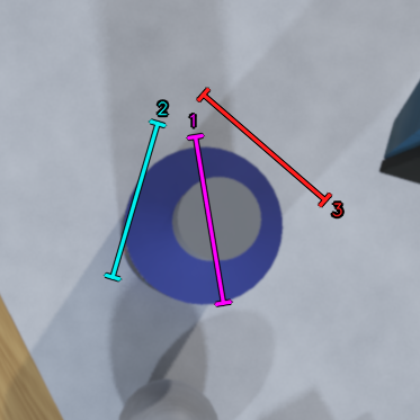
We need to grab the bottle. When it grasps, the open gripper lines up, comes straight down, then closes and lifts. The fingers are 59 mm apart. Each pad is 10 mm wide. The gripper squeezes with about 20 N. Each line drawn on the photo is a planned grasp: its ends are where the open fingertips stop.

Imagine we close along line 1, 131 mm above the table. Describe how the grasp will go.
It's held firmly, and lifts cleanly.
